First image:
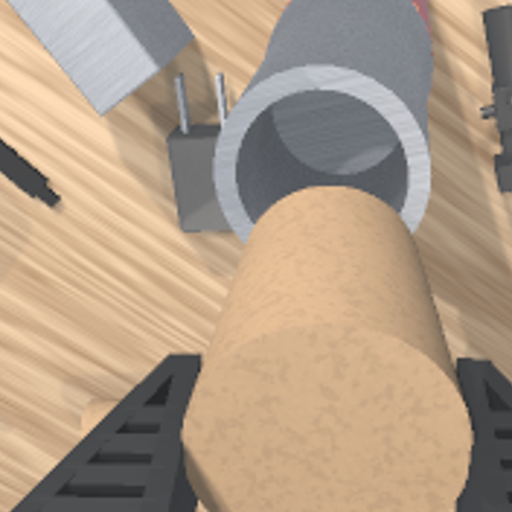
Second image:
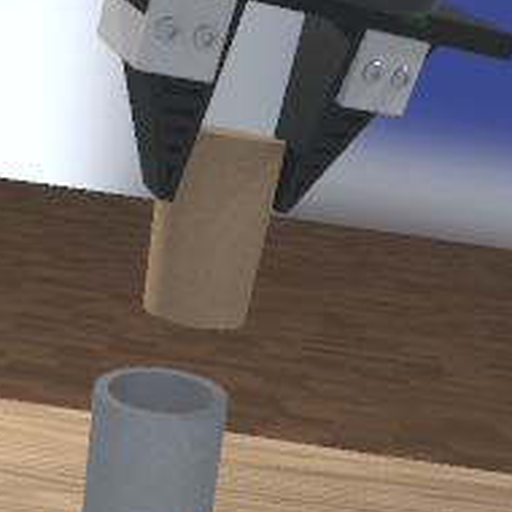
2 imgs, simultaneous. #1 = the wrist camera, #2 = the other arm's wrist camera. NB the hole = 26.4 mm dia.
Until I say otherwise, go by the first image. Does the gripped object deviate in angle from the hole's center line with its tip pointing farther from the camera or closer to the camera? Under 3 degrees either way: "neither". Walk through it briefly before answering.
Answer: Tip at x=331, y=272
30 mm back along its center line: x=328, y=385
If it were straight, that would be at x=310, y=388
The difference has a component of 5.6 px closer to the camera
At about 8.02 px/mm, that's 5.6 / 8.02 = 0.7 mm
Its tail end leans asin(0.7 / 30) = 1° that way, so its tip points farther from the camera
=> neither

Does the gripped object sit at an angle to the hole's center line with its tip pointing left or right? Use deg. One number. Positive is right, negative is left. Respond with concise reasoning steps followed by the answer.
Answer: Tip at x=331, y=272
30 mm back along its center line: x=328, y=385
If it were straight, that would be at x=310, y=388
The difference has a component of 17.1 px right
At about 9.41 px/mm, that's 17.1 / 9.41 = 1.8 mm
Its tail end leans asin(1.8 / 30) = 3° that way, so its tip points left
=> -3

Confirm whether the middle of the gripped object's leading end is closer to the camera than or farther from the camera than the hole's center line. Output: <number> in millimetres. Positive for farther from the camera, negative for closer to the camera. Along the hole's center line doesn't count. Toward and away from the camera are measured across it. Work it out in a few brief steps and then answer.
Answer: The first image: tip at x=331, y=272, hole at x=321, y=178
The second image: tip at x=193, y=313, hole at x=161, y=391
Let g be the gap along the axis, d the offset away from the first image's camera, and s the offset to the right in the first image
s ≈ 4.0 mm
In the first image it looks 11.5 mm out along the axis: 0.32 g + 0.95 d - 0.04 s = 11.5
In the second image it looks 19.0 mm out along the axis: 0.93 g - 0.35 d + 0.11 s = 19.0
Solving: g = 21.8 mm, d = 4.9 mm
=> 4.9
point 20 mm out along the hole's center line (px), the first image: x=309, y=227
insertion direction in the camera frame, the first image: [0.06, -0.53, 0.84]
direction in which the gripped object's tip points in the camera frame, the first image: [0.00, -0.53, 0.85]
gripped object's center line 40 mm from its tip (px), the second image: x=224, y=143
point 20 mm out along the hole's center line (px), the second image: x=170, y=313
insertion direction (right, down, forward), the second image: [-0.13, 0.95, 0.30]
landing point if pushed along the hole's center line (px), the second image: x=183, y=399
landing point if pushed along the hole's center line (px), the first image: x=341, y=214
